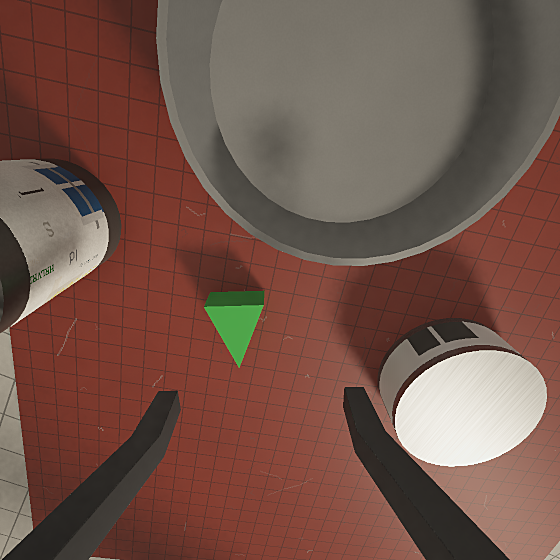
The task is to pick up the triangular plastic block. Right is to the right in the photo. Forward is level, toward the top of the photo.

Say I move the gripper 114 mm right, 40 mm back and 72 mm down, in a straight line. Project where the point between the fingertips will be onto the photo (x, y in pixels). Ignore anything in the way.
[443, 366]

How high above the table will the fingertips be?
3 mm

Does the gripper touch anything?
Yes.

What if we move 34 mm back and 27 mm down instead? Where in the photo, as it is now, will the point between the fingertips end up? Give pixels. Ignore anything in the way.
[265, 414]

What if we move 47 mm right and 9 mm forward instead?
[383, 379]

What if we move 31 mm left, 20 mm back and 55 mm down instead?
[212, 358]

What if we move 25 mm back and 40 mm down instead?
[265, 382]

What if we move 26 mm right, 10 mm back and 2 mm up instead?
[325, 421]

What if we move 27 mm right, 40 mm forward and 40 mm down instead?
[320, 269]
